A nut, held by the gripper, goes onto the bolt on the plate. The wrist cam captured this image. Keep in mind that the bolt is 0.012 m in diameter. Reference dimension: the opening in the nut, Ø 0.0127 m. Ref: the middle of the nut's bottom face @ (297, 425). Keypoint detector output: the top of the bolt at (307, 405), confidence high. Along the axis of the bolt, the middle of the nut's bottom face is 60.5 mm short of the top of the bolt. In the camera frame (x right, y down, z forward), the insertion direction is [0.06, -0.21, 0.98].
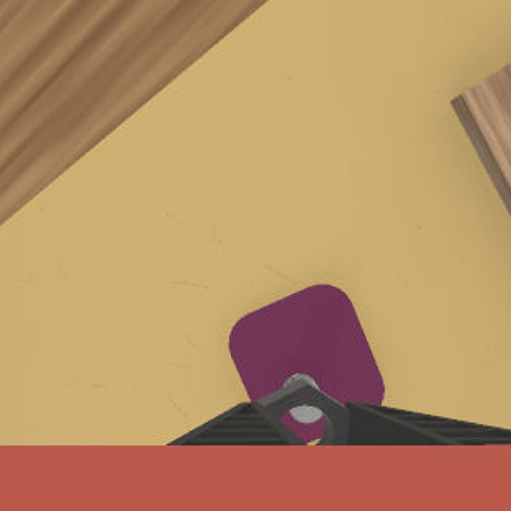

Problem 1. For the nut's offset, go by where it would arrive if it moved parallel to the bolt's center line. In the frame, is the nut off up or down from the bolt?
up
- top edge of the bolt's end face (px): (308, 387)
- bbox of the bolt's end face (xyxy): [288, 387, 326, 423]
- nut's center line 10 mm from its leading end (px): (304, 433)
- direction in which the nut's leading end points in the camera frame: [0.00, -0.19, 0.98]
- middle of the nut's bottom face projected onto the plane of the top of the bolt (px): (281, 383)
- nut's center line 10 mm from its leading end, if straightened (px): (301, 434)
